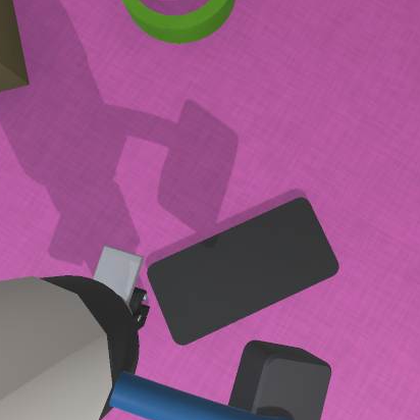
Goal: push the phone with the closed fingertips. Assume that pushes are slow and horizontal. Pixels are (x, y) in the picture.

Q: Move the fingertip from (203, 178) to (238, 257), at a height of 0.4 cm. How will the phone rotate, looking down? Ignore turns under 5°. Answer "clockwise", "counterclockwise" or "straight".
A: straight
